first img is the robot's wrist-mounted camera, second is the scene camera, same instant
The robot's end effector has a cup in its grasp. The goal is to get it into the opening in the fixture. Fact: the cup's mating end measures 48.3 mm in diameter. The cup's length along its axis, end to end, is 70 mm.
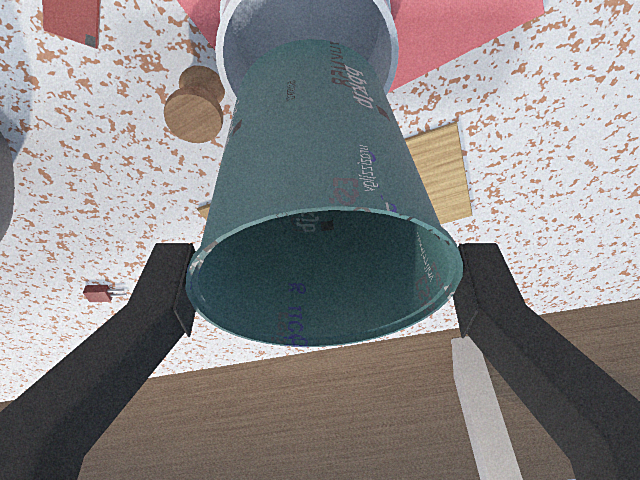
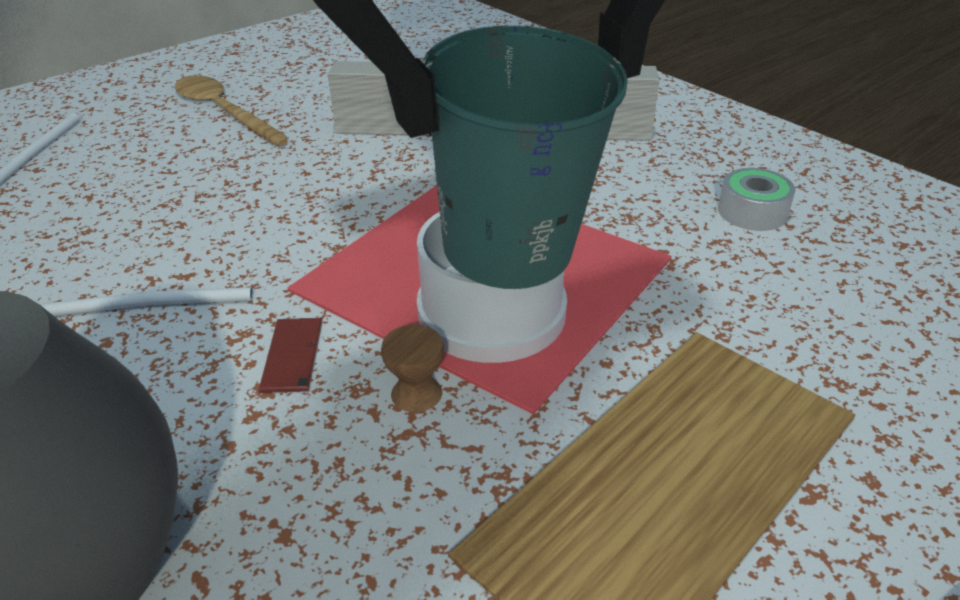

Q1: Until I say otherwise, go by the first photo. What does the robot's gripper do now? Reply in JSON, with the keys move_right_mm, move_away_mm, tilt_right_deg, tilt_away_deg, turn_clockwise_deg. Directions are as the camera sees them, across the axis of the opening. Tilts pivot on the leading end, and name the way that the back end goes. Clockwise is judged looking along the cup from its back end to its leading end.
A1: {"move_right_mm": -0.2, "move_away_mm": -13.0, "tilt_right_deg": -1, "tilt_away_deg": -6, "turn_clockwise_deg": 0}
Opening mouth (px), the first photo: [308, 64]
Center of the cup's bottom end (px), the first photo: [310, 109]
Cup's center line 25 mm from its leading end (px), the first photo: [314, 161]
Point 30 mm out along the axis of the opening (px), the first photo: [310, 115]
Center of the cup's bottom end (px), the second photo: [507, 245]
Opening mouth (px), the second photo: [491, 238]
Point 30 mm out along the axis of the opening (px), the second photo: [490, 170]
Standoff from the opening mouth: 0.0049 m
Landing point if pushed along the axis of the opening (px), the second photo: [507, 255]
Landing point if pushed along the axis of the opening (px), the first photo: [310, 101]
